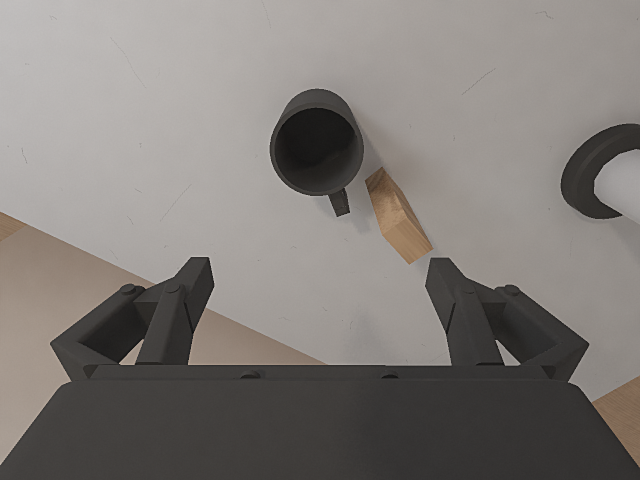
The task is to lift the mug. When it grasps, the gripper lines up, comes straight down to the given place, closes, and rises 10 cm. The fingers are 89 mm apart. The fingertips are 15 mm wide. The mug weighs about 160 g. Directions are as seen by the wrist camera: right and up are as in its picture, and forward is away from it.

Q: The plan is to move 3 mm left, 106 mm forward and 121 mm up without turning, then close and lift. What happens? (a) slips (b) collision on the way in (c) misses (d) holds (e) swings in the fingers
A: a

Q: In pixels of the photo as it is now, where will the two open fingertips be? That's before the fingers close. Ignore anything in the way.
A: [253, 92] and [376, 92]
